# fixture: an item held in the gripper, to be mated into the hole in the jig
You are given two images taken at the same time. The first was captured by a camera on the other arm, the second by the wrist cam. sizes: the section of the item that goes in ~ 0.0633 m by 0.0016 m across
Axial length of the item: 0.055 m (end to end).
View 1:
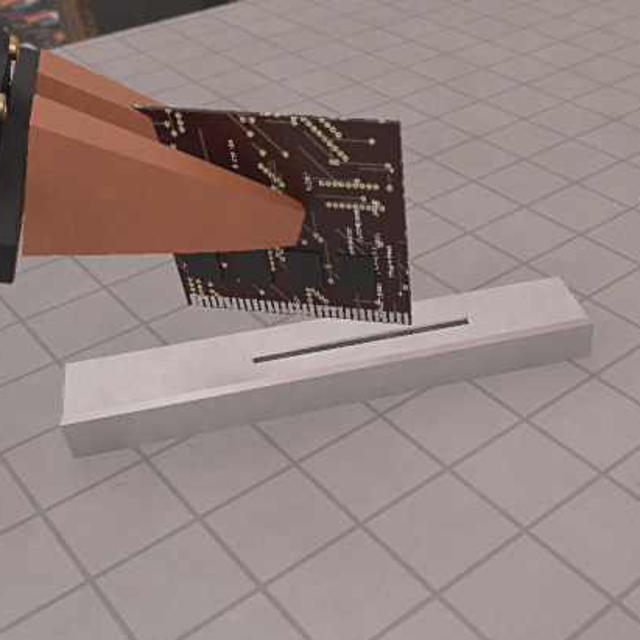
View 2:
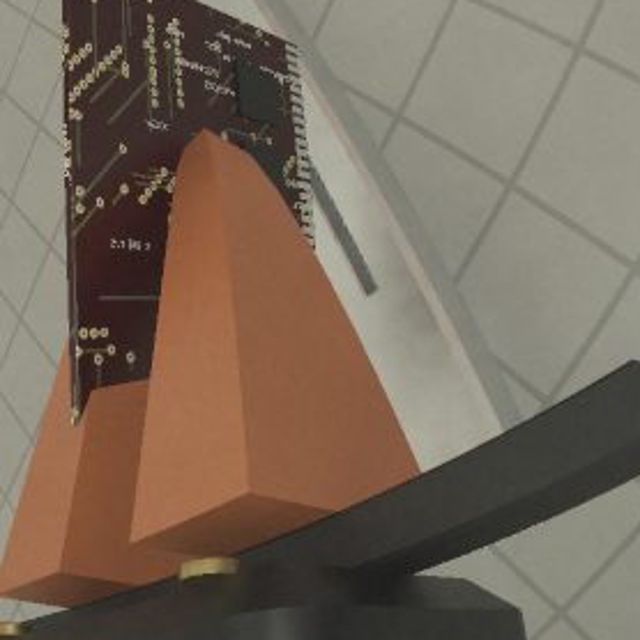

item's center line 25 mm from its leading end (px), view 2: [222, 196]
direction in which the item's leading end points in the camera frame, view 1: [0.01, 0.68, 0.73]
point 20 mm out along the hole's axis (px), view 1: [356, 280]
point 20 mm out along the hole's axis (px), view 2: [239, 144]
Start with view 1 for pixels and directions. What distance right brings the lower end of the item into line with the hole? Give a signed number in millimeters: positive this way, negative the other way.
+17.0
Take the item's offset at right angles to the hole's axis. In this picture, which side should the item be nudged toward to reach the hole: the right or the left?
It should be nudged toward the right.
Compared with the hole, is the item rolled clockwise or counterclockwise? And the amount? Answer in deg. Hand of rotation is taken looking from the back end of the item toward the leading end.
26° clockwise
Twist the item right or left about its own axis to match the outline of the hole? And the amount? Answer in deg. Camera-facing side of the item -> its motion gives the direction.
26° right
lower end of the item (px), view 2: [309, 211]
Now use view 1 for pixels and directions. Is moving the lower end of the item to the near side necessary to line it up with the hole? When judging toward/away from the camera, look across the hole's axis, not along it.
no
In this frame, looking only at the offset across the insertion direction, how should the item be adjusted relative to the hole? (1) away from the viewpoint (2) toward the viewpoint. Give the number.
1
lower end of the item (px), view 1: [298, 313]
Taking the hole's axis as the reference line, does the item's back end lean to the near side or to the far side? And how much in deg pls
2° to the near side
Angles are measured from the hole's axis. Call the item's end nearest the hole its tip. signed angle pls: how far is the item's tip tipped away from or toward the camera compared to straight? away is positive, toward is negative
+2°
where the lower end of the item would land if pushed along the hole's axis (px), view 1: [306, 358]
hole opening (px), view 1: [363, 339]
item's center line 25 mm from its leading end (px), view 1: [284, 232]
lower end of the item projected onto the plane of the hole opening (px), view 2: [352, 217]
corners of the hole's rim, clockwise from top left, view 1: [252, 356], [466, 317], [469, 322], [253, 362]
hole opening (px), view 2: [300, 158]
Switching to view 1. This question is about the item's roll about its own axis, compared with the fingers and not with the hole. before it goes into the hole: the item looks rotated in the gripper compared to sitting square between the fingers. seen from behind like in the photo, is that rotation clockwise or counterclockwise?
clockwise
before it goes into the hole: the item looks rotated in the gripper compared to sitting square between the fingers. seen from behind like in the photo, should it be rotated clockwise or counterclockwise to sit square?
counterclockwise
